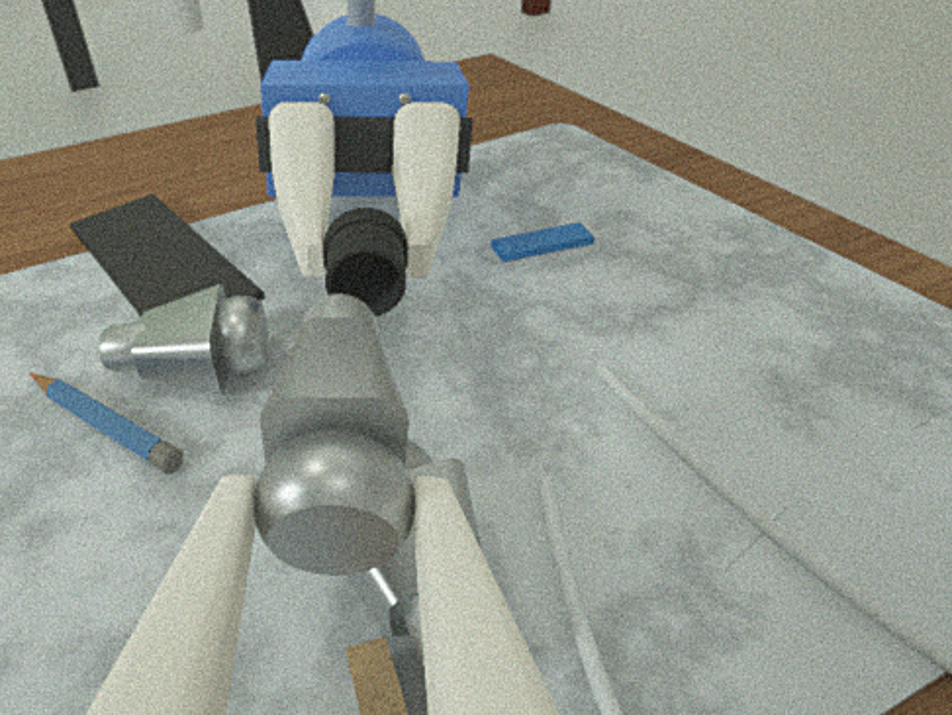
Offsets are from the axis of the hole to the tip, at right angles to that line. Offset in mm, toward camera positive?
-3 mm

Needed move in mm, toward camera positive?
3 mm

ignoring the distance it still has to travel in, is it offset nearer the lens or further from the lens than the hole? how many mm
further from the lens, 3 mm

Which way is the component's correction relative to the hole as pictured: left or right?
Right

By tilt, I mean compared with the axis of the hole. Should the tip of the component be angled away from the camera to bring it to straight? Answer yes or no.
yes

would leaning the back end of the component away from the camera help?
no
